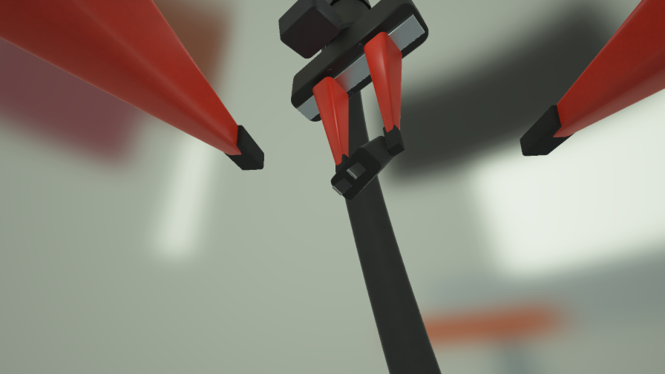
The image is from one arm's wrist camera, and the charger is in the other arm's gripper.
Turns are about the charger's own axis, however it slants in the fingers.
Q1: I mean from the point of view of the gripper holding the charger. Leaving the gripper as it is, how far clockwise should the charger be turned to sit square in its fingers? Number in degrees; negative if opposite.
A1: -15
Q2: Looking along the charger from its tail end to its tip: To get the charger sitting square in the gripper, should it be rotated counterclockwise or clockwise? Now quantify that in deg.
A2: Counterclockwise, 15°
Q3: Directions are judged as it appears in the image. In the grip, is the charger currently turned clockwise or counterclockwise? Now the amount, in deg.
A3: Counterclockwise, 15°
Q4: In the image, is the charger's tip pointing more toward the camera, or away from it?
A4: Toward
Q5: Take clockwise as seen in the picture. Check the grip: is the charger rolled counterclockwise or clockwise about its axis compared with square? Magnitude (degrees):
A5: Counterclockwise, 15°
